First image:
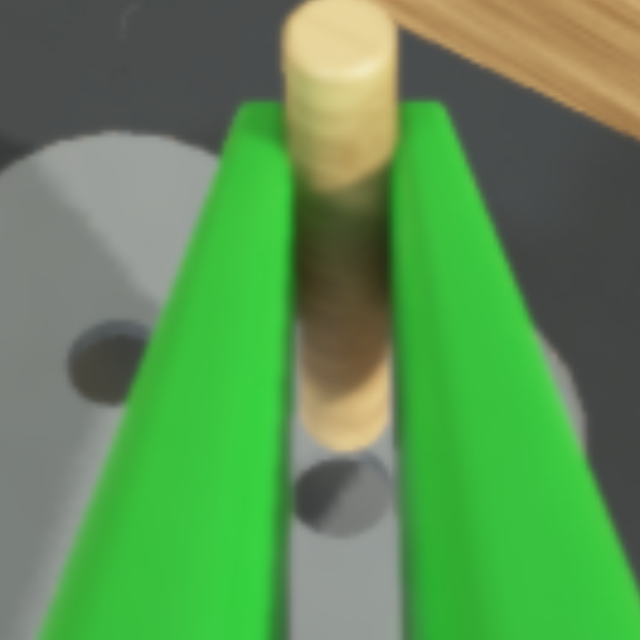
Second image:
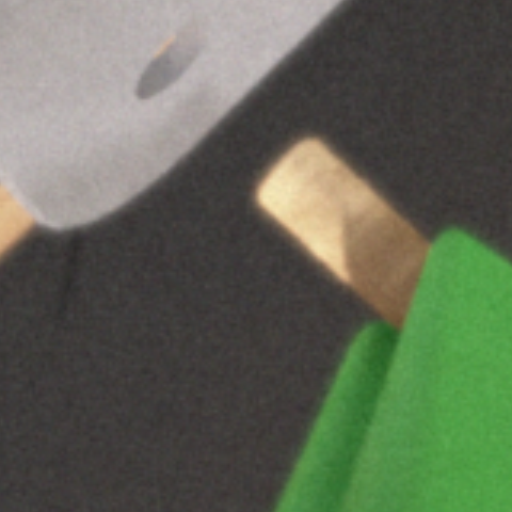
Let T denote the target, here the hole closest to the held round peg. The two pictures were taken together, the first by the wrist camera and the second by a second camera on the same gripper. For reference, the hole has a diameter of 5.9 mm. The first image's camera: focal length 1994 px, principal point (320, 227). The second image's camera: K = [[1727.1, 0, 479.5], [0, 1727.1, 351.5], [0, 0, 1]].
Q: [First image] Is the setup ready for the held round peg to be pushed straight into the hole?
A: Yes. It's lined up and straight, so slide it straight in.
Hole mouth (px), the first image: (340, 489)
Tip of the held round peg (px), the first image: (344, 415)
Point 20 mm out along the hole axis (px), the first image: (336, 294)
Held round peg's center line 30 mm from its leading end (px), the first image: (339, 45)
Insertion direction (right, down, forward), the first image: [0.02, 0.57, 0.82]
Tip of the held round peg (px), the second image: (284, 166)
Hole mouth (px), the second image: (175, 58)
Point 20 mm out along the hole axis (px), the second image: (444, 308)
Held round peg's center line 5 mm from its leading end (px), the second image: (351, 229)
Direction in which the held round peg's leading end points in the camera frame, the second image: [-0.73, -0.68, 0.06]
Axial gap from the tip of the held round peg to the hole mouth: 8.4 mm
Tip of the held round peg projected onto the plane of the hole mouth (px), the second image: (172, 62)
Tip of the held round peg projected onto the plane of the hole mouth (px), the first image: (345, 489)
